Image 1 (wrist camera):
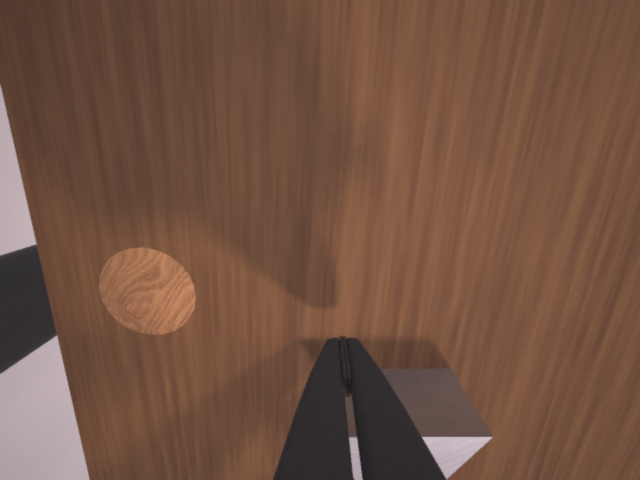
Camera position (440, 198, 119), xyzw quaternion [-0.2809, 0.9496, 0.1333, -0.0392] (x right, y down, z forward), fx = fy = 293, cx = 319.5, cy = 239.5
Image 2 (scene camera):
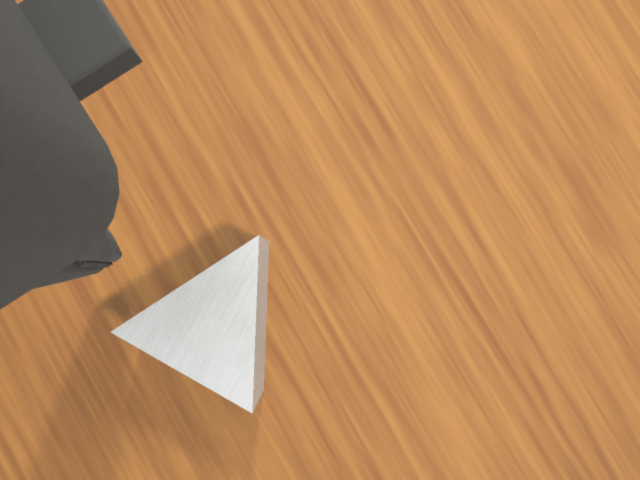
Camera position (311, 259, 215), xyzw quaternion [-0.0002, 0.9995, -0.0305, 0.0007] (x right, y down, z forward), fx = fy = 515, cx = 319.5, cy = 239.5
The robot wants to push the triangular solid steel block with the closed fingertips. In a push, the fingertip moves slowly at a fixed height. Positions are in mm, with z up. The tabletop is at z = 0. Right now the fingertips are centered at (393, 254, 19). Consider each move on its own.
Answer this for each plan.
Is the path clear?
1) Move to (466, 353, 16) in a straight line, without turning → Yes.
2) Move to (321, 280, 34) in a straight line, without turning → No.
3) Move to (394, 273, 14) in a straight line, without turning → Yes.
